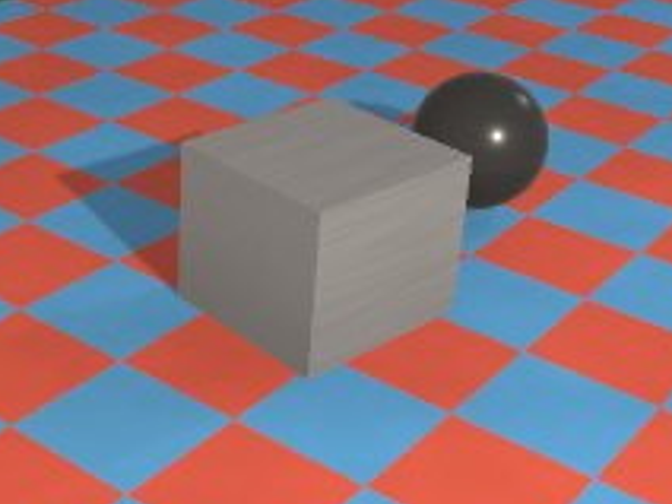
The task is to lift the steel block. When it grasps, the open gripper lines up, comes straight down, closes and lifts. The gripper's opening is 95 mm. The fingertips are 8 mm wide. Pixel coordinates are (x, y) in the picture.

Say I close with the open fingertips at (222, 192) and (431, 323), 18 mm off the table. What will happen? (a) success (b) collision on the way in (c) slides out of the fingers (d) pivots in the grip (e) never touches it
a
